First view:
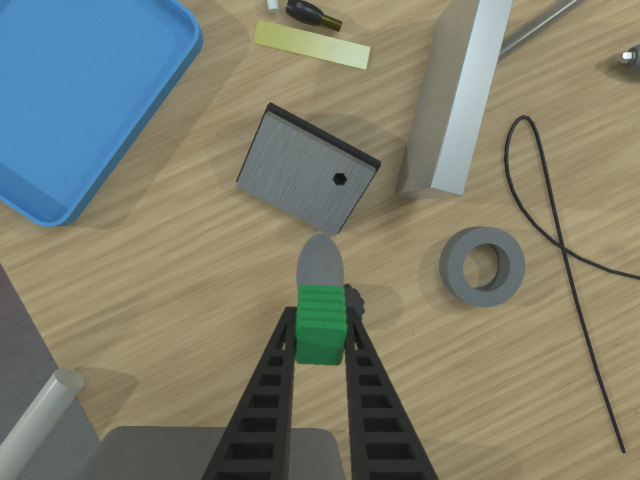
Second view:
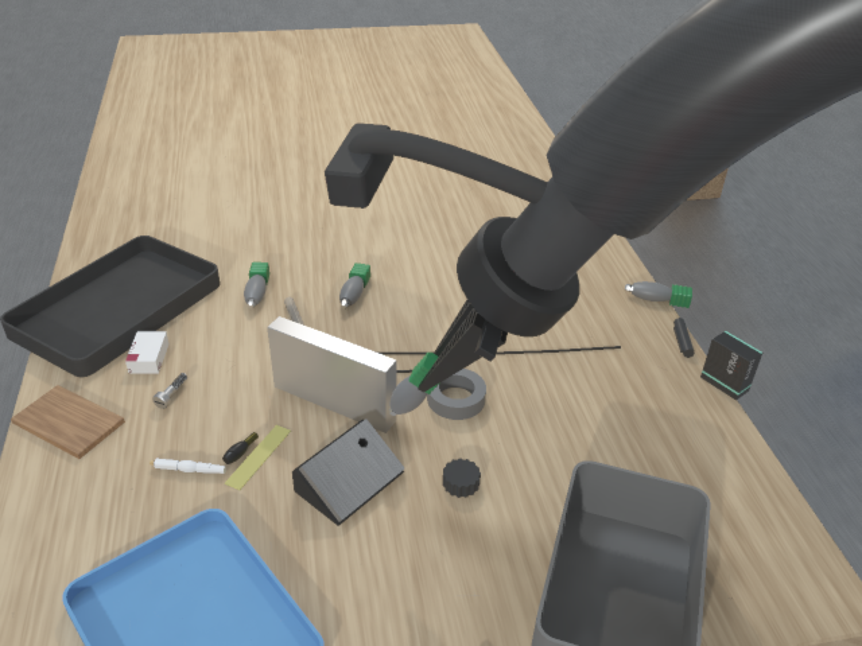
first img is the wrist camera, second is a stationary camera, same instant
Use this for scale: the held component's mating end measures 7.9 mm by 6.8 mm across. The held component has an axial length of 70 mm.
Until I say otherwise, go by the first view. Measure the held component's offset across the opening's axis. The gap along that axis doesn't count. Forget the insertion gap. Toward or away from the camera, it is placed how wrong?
Too much toward the camera
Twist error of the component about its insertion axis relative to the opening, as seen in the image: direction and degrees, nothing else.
counterclockwise 22°
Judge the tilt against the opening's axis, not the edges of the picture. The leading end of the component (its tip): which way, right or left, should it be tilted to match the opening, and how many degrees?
Right, 9°
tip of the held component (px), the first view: (320, 236)
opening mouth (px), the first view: (339, 179)
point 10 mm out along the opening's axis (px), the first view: (337, 186)
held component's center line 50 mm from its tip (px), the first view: (320, 307)
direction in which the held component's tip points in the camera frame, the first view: [0.00, -0.54, 0.84]
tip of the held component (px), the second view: (392, 412)
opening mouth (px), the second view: (363, 442)
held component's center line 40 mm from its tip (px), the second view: (417, 386)
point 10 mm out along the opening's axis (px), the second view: (367, 438)
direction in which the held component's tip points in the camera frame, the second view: [-0.47, 0.55, 0.69]
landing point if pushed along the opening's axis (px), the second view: (360, 442)
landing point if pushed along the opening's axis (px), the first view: (338, 175)
